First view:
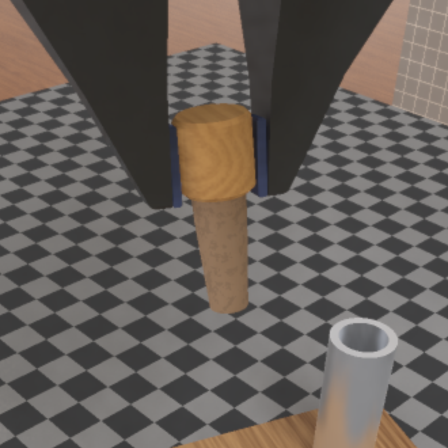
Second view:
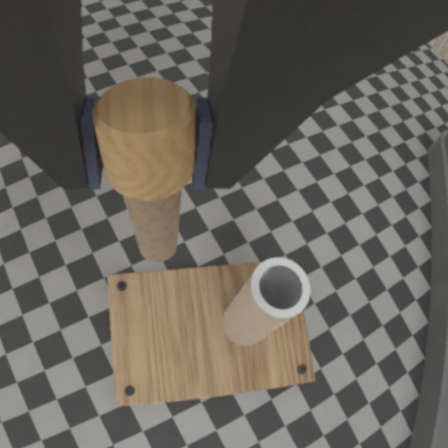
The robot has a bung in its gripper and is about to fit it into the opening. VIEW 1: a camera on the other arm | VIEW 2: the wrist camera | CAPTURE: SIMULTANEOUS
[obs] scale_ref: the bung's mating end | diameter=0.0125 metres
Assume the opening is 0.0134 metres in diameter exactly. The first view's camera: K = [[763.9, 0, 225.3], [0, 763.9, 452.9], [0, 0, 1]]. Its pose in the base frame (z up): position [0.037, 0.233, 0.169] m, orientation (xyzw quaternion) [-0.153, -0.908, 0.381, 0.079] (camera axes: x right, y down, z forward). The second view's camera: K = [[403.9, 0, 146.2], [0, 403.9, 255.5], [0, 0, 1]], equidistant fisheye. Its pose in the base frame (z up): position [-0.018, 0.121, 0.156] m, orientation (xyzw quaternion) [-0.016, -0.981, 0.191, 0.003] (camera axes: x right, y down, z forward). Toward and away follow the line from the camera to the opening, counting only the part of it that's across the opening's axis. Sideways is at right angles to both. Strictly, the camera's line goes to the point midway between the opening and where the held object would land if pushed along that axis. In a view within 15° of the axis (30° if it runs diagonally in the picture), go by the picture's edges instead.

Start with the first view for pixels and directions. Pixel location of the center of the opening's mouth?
(363, 337)

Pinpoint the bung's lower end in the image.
(229, 304)

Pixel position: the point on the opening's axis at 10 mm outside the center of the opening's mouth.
(369, 305)

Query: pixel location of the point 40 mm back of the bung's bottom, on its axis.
(213, 140)

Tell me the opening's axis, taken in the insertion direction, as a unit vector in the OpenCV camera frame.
[-0.03, 0.72, 0.70]

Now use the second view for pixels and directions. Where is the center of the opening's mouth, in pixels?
(281, 287)

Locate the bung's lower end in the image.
(157, 245)

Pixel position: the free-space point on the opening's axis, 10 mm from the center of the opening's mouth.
(292, 275)

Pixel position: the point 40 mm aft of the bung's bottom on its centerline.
(145, 127)

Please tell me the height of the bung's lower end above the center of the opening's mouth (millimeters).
11.6 mm

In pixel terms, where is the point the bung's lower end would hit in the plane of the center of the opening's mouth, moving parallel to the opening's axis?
(156, 261)

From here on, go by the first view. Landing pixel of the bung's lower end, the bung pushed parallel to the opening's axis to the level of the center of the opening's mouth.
(227, 342)

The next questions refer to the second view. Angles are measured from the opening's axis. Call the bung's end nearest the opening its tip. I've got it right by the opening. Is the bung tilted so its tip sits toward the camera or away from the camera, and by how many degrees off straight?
Tip toward the camera, 5°

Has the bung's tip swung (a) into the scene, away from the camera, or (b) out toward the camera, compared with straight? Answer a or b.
b

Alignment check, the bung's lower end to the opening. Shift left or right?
Right

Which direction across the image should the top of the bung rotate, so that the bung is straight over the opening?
Right

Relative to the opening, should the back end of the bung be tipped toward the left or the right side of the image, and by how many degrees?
Toward the right side, 8 degrees

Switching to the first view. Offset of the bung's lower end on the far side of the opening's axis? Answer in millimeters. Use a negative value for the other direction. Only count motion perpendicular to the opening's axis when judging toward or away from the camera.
-8.3
